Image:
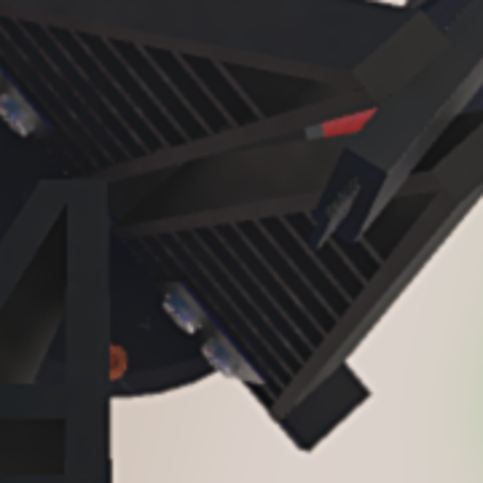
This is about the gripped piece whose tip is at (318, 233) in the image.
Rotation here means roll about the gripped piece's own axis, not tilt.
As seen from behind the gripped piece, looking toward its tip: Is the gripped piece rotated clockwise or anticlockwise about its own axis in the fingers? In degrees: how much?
25° clockwise
